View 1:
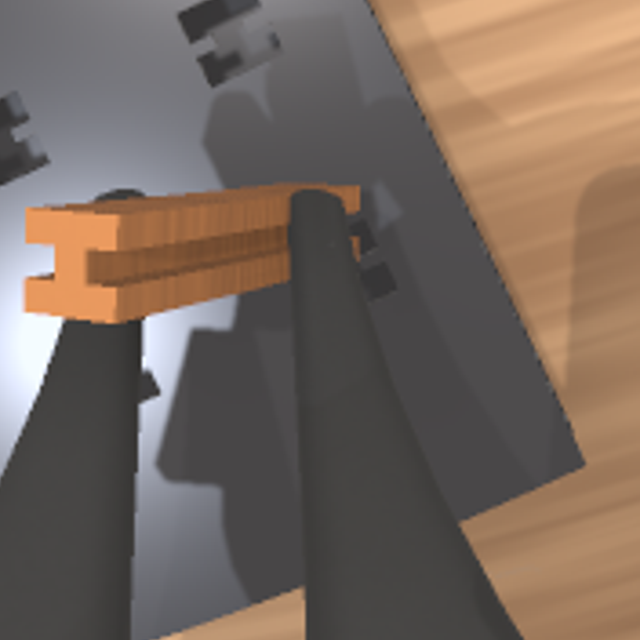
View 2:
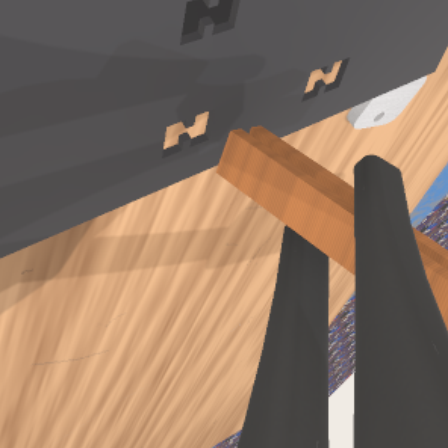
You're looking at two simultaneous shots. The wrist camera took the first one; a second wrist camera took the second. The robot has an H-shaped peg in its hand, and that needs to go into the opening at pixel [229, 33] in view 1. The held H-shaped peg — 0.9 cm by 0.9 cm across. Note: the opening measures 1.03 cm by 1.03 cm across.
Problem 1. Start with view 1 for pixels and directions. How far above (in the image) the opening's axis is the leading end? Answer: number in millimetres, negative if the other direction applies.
-22.3
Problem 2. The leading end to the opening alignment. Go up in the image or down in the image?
up
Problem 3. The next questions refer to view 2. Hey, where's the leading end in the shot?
[238, 148]
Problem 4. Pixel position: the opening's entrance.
[325, 79]
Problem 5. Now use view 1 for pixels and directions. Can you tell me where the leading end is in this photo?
[323, 222]
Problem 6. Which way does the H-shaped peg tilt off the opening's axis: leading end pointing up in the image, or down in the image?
down
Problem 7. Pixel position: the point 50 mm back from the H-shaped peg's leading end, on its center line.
[102, 259]
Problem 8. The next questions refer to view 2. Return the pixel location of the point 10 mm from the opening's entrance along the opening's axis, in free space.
[352, 113]
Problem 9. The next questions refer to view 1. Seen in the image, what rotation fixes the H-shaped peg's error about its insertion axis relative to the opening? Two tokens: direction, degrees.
anticlockwise 25.8
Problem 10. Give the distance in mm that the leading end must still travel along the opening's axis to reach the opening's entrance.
6.5 mm
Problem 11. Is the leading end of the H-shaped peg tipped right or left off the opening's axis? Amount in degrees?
right, 18.8°
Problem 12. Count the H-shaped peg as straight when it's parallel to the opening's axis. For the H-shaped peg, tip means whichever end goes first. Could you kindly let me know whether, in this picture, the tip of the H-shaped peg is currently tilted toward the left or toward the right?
The tip is tilted toward the right.
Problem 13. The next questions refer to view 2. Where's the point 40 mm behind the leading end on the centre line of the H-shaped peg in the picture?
[404, 265]
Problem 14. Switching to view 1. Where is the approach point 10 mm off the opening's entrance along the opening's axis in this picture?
[218, 35]
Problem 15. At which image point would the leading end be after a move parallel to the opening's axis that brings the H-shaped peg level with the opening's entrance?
[326, 213]
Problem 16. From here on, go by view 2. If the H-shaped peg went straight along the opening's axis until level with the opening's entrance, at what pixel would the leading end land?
[222, 123]
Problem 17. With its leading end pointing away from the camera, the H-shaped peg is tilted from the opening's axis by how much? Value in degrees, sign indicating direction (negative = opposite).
7.2
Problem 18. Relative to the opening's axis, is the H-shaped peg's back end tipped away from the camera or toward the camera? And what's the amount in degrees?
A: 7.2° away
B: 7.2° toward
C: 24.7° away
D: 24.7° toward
B
